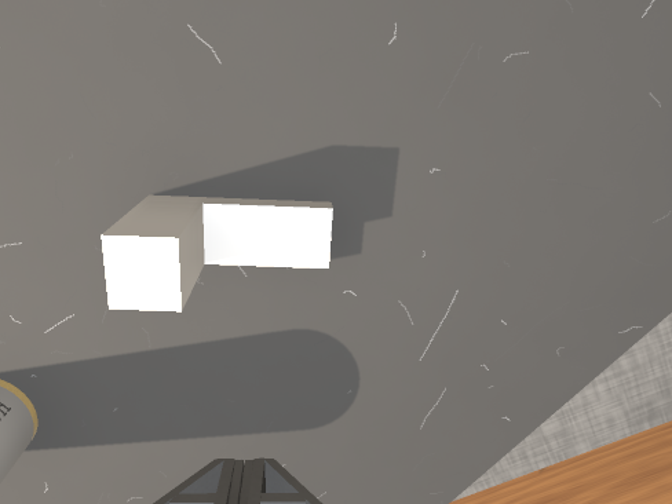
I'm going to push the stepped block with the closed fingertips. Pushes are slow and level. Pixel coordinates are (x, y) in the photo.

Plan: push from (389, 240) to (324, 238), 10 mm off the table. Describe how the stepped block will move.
It slides along with almost no turn.
